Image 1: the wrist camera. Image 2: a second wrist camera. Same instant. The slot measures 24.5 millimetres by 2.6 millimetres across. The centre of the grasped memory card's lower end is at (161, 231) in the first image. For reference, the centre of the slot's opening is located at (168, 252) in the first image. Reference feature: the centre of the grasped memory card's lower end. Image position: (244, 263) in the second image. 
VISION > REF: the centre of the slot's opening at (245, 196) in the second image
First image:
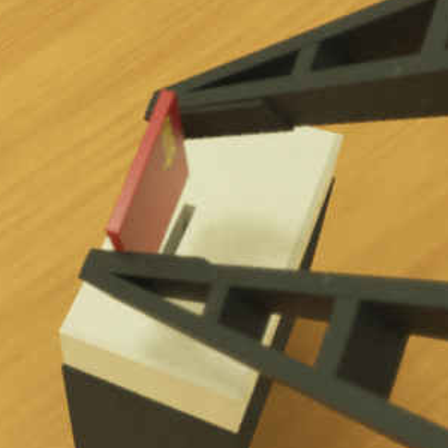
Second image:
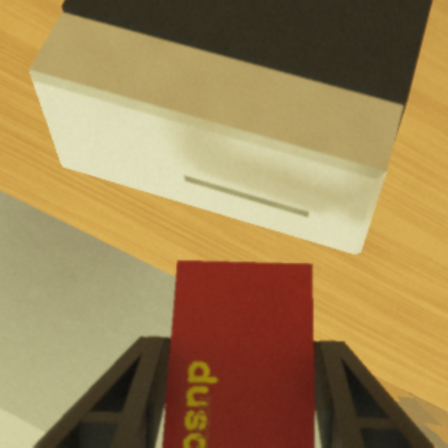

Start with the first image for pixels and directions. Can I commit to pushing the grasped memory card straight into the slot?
No. Swing the grasped memory card's tail end 5.5° right and 15.2° away from the camera, pivoting on its leading end. Move the grasped memory card 1.4 mm right and 3.6 mm away from the camera. Then push it straight in.

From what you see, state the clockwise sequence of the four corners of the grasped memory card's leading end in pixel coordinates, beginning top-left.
(178, 171), (189, 174), (143, 293), (131, 289)

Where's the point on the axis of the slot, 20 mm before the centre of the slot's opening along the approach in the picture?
(170, 190)

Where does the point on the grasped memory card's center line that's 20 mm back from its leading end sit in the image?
(149, 189)

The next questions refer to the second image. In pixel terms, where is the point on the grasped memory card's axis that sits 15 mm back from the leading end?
(242, 349)

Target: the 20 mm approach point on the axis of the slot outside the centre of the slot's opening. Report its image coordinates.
(210, 296)

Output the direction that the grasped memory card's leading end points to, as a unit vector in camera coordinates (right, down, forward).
[0.01, -0.82, 0.57]

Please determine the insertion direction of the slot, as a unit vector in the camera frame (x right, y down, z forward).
[0.29, -0.77, 0.56]

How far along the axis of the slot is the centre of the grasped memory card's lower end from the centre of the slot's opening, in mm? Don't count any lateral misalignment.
12.4 mm

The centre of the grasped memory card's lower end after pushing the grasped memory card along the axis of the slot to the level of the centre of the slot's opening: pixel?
(265, 202)

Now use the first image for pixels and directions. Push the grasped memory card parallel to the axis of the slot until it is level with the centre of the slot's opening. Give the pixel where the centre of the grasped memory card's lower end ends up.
(160, 267)
